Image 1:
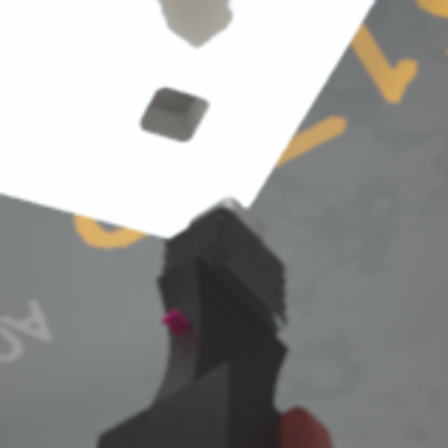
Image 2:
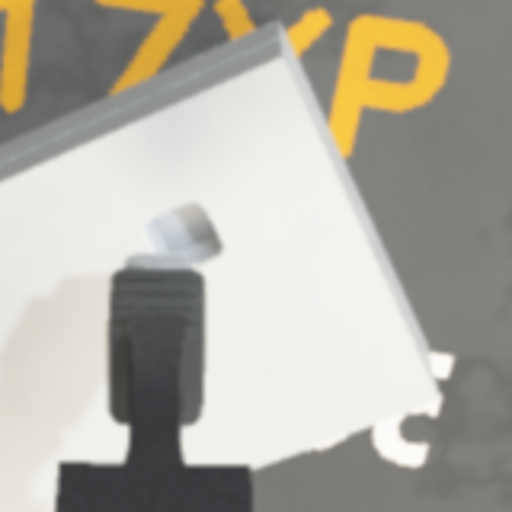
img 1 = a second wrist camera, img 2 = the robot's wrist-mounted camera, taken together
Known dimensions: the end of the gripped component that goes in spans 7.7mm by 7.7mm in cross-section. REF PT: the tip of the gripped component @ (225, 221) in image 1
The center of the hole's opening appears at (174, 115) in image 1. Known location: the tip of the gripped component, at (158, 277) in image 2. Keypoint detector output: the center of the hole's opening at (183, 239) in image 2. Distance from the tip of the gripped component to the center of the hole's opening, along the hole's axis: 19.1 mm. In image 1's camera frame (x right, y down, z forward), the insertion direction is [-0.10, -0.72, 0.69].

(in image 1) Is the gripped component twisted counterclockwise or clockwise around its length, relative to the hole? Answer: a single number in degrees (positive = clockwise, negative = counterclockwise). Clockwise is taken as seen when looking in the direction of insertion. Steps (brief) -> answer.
Across its leading end, its midline runs from (204, 234) to (247, 208)
Matched to the hole, that would run from (214, 241) to (237, 201)
So it's rolled about 27° clockwise
So: 27
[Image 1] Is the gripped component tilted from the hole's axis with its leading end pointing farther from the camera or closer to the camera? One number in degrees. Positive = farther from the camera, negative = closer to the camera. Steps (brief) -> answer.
If it were straight, the gripped component would be seen about 42° from end-on
It's seen about 36° from end-on
Its rear end leans 42 - 36 = 6° closer to the camera, so its leading end points farther from the camera
So: 6
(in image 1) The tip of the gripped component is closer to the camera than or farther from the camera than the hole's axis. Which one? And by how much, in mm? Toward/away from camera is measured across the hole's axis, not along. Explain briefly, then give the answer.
Image 1: leading end at (225, 221), hole at (174, 115)
Image 2: leading end at (158, 277), hole at (183, 239)
Let g be the gap along the axis, d the offset away from image 1's camera, and s the offset to the right in image 1
s ≈ 4.5 mm
In image 1 it looks 13.7 mm out along the axis: 0.61 g + 0.79 d - 0.02 s = 13.7
In image 2 it looks 4.4 mm out along the axis: 0.44 g - 0.77 d - 0.46 s = 4.4
Solving: g = 19.2 mm, d = 2.6 mm
So: farther, 2.6 mm
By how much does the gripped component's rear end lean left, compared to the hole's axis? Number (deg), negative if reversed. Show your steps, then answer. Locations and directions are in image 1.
Leading end at (225, 221)
30 mm back along its center line: (222, 388)
If it were straight, that would be at (255, 406)
The difference has a component of 30.2 px left
At about 9.28 px/mm, that's 30.2 / 9.28 = 3.3 mm
Its rear end leans asin(3.3 / 30) = 6° that way, so its leading end points right
So: 6
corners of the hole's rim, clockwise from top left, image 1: (158, 83), (214, 101), (189, 145), (135, 129)
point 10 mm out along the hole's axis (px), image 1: (180, 163)
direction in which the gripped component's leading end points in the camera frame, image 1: [0.02, -0.65, 0.76]
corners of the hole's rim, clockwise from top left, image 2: (140, 225), (199, 200), (226, 253), (168, 277)
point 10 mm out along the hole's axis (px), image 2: (181, 277)
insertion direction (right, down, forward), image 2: [0.05, -0.53, 0.85]
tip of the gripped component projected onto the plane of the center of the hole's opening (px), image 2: (164, 204)
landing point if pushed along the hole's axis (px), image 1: (210, 126)
